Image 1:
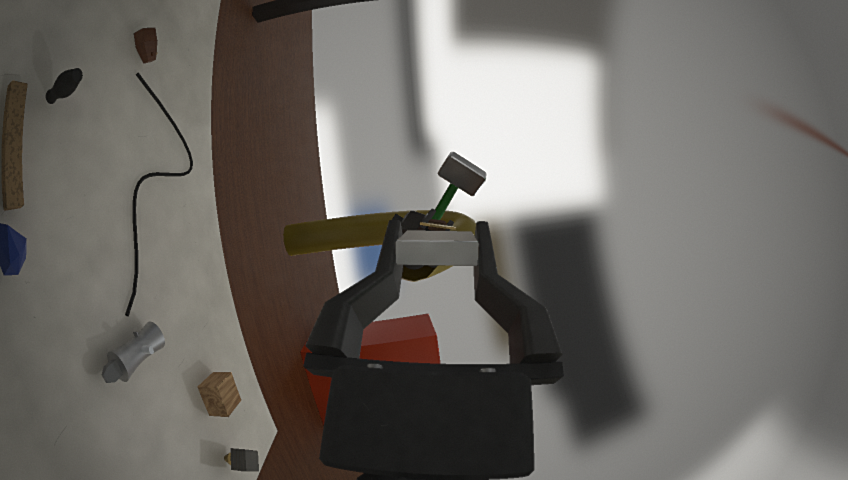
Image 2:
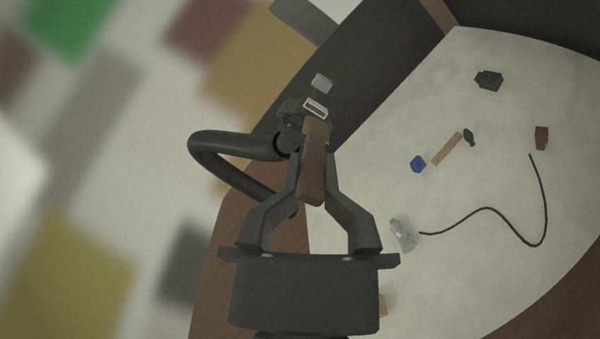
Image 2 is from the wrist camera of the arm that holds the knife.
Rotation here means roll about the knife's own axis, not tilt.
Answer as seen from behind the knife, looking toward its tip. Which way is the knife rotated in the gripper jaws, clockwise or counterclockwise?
clockwise
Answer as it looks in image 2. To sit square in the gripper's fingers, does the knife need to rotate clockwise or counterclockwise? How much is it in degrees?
25 degrees counterclockwise
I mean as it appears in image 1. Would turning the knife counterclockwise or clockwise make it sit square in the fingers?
clockwise
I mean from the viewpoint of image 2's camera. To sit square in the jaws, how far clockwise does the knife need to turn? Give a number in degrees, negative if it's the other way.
-25
